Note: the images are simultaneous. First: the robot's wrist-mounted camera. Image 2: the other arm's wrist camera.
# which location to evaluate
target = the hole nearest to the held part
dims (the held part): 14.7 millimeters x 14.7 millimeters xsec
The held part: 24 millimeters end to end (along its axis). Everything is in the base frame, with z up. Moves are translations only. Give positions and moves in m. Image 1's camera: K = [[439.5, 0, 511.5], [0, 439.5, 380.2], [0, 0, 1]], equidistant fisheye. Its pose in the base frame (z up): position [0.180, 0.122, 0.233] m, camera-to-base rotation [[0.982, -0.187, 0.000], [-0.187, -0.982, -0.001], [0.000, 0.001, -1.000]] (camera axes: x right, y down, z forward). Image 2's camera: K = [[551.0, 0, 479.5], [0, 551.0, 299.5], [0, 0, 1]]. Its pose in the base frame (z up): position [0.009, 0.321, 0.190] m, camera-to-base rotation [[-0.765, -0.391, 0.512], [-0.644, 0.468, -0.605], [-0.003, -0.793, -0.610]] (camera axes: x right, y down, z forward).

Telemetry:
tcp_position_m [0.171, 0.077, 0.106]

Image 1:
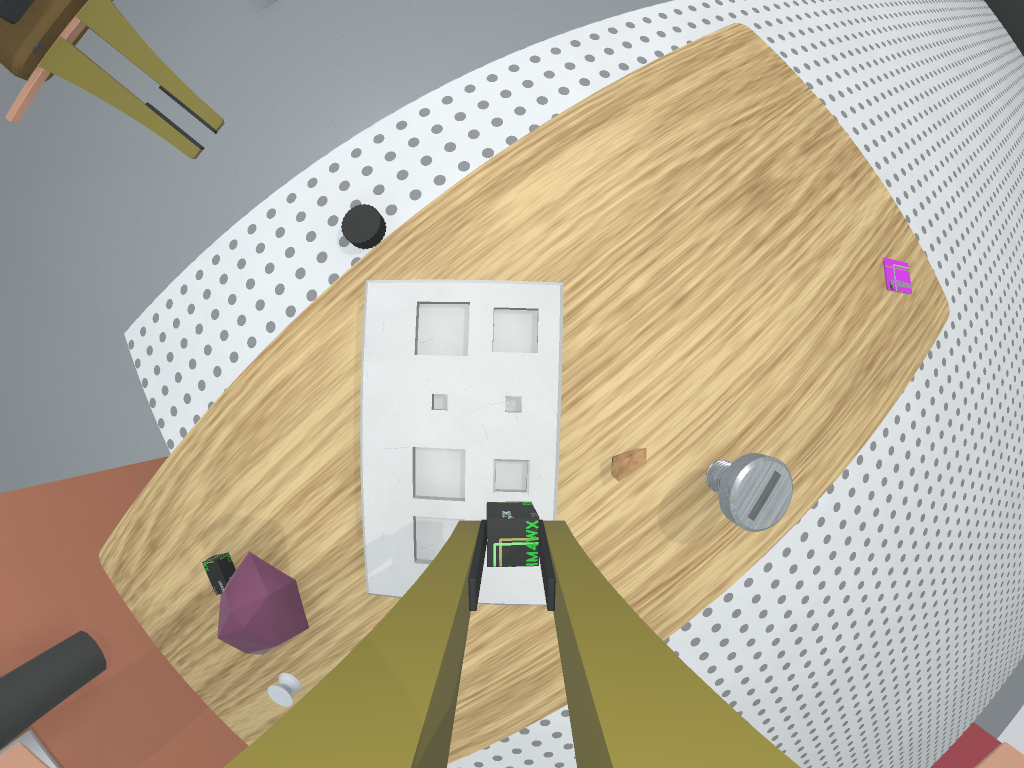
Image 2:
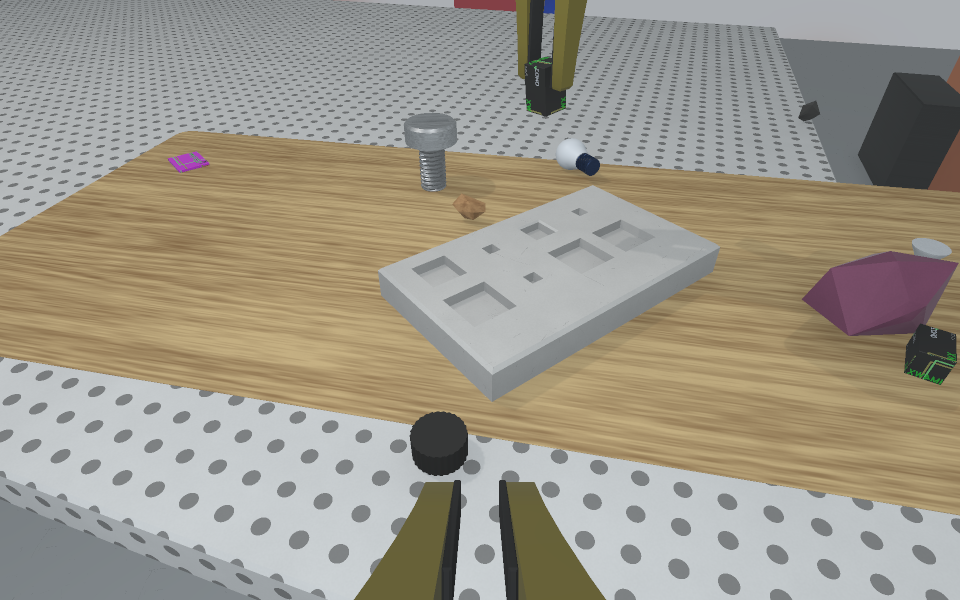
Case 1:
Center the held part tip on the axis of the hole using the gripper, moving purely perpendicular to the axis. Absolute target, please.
[0.172, 0.076, 0.106]
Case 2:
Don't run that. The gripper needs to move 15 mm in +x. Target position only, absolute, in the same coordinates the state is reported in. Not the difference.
[0.186, 0.077, 0.106]
